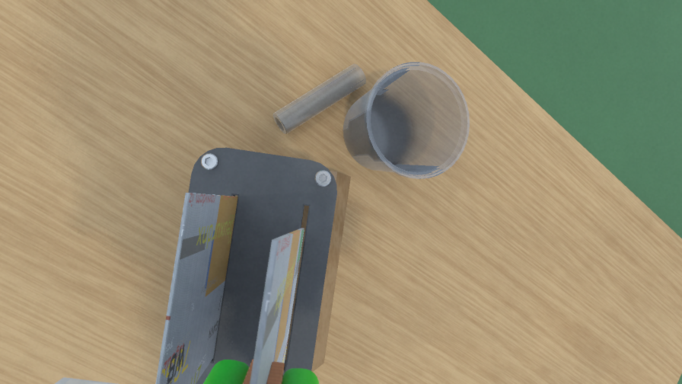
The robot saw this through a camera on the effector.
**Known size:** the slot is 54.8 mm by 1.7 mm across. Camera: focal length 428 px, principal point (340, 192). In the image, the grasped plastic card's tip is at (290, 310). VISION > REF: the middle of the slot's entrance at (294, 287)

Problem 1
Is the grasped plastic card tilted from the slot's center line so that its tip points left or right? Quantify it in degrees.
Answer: 0.4 deg right
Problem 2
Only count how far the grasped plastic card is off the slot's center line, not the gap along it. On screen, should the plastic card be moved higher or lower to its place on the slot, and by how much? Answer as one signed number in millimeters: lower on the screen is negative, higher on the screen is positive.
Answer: +7.0 mm
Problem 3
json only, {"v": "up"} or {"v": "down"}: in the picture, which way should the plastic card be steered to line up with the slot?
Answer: {"v": "up"}
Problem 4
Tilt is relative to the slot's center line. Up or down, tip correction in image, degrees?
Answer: Up 2.3°
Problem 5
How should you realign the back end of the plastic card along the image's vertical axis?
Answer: Tilt it down
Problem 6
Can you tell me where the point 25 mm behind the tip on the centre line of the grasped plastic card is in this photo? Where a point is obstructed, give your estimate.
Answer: (284, 330)
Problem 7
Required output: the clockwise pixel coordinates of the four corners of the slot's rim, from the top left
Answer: (303, 207), (308, 207), (285, 369), (279, 368)
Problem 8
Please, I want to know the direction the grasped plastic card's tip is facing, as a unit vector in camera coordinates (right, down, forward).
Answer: [-0.05, 0.07, 1.00]
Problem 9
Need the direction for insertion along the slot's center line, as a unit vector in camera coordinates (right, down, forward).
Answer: [-0.05, 0.03, 1.00]
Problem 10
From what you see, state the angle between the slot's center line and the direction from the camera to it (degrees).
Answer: 11.5
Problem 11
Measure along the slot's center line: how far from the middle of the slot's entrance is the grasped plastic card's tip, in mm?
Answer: Can't tell exactly when looking along the axis: about 0 to 9 mm. A look from the side would help.
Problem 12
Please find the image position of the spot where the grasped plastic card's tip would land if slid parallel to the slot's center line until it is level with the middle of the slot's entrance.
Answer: (291, 309)
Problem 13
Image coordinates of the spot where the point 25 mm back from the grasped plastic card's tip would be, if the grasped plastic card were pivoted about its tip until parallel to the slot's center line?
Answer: (284, 333)
